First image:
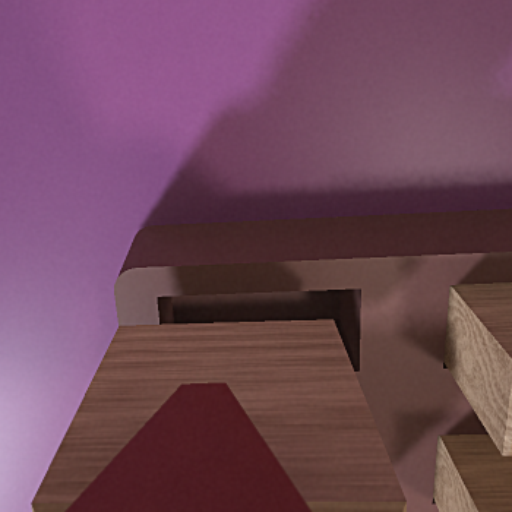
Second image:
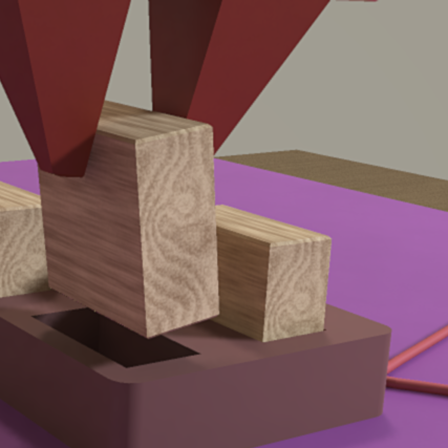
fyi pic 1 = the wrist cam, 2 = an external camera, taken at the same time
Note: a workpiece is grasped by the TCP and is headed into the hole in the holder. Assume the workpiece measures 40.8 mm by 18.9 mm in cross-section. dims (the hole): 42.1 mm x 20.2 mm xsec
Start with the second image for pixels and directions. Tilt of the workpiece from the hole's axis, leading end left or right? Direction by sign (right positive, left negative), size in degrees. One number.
6

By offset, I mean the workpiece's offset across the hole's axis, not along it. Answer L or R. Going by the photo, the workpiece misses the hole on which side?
R

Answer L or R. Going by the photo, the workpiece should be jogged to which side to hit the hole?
L

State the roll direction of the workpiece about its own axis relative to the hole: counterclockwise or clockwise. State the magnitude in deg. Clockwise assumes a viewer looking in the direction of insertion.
0°

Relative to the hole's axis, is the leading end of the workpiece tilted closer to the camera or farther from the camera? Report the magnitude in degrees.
Farther, 5°

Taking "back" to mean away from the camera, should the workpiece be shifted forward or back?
back

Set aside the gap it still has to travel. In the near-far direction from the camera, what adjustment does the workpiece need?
Move it farther from the camera.
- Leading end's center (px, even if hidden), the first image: (227, 366)
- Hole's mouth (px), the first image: (259, 334)
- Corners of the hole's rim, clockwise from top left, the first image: (156, 296), (361, 288), (359, 371), (165, 377)
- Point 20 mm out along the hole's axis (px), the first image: (267, 406)
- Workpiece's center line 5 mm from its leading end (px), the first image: (226, 381)
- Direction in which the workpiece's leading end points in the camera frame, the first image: [0.06, -0.15, 0.99]
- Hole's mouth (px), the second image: (112, 334)
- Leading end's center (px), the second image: (130, 302)
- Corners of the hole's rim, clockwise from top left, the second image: (30, 316), (100, 305), (201, 353), (126, 368)
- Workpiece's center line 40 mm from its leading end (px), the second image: (118, 128)
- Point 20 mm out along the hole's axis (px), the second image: (115, 251)
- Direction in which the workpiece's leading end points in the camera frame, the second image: [0.08, 0.93, 0.37]
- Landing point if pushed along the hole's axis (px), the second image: (128, 342)
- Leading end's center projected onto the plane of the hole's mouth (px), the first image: (227, 336)
